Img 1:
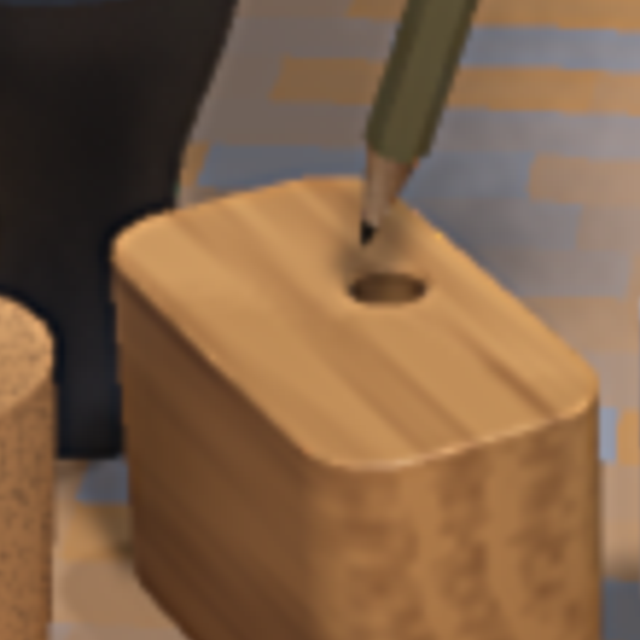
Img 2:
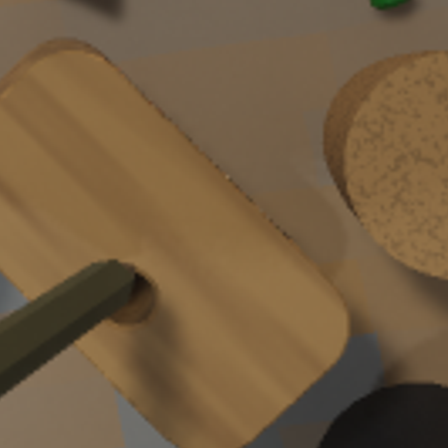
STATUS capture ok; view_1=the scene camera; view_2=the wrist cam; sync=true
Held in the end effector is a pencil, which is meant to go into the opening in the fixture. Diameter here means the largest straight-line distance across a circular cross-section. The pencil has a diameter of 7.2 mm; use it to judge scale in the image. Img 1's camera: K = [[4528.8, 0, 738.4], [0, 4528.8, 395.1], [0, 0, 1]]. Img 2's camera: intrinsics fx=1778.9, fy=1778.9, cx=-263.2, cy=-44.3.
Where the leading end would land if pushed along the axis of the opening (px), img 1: x=366, y=310
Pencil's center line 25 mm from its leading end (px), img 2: x=85, y=299
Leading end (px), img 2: x=133, y=266
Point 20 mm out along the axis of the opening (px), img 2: x=135, y=326
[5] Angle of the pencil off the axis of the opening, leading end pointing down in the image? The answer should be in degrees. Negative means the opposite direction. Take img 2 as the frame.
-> -1
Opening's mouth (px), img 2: x=126, y=298
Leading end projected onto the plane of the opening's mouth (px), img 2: x=129, y=257
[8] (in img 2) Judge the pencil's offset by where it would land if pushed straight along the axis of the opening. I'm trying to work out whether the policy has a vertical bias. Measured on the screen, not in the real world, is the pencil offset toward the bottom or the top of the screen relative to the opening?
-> Top
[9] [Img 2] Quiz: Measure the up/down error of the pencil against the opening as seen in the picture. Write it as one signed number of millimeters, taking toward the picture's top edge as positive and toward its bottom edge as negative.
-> +6.2 mm
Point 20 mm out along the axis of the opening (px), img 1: x=381, y=119
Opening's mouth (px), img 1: x=387, y=284
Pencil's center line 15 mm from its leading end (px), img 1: x=401, y=128
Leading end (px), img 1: x=363, y=244
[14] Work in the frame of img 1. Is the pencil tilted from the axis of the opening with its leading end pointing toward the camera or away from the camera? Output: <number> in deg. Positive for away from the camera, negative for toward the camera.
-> 5
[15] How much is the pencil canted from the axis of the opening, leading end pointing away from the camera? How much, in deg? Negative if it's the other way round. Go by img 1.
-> 5
